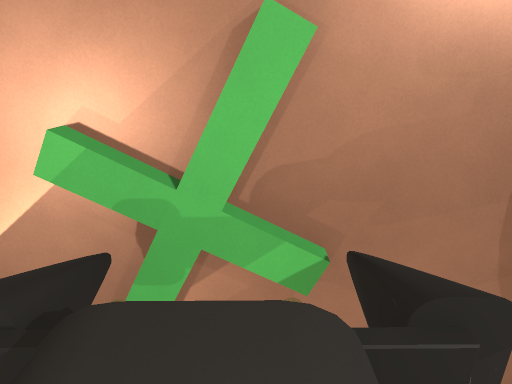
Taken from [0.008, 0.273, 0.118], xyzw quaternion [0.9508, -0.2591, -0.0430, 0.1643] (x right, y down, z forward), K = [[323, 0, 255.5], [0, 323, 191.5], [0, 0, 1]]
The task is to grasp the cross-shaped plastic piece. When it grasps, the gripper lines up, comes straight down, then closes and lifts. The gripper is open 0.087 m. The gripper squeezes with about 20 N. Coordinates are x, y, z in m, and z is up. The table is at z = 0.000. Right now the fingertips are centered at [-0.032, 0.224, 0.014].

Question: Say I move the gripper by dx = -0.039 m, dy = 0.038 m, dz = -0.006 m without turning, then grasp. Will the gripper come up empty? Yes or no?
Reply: Yes
